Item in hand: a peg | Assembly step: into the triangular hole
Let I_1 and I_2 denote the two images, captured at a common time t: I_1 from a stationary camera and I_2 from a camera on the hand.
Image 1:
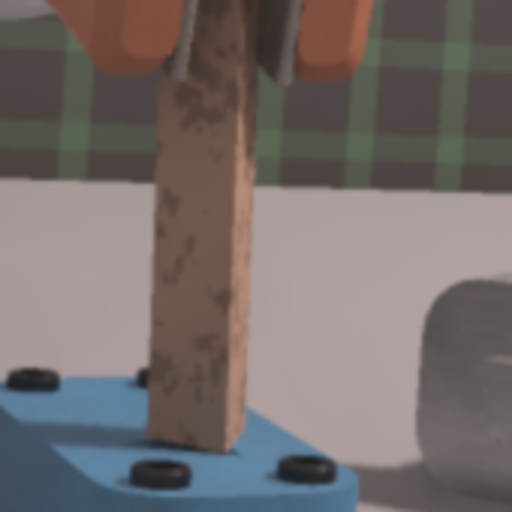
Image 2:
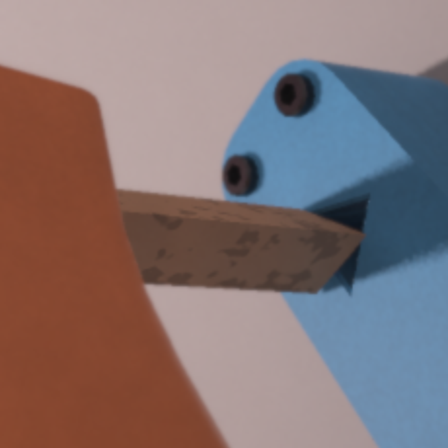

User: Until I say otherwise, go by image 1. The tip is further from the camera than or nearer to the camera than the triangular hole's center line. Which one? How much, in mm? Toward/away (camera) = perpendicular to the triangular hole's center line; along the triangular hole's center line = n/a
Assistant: 0.6 mm further
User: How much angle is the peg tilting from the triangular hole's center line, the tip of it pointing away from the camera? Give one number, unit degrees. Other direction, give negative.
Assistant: 1
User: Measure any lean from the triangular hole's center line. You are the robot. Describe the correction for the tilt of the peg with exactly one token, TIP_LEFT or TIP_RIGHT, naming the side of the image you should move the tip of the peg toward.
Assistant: TIP_LEFT
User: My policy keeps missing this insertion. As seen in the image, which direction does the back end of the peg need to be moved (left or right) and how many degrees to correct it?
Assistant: Right, 2 degrees
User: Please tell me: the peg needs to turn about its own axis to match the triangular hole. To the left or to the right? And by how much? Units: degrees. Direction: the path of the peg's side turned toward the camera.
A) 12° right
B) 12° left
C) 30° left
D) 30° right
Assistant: D
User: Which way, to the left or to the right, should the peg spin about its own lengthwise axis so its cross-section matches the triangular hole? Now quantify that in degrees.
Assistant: 30° right
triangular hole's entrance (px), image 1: [187, 443]
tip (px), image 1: [205, 439]
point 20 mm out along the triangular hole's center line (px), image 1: [202, 234]
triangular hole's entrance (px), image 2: [336, 235]
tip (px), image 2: [326, 245]
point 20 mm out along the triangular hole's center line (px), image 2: [193, 228]
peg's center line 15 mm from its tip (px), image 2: [223, 236]
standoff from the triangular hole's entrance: 0.3 mm
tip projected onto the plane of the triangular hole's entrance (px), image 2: [328, 245]
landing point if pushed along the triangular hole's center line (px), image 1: [205, 442]
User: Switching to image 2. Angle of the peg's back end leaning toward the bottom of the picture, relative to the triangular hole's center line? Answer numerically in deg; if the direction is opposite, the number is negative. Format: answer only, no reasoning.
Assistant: -2
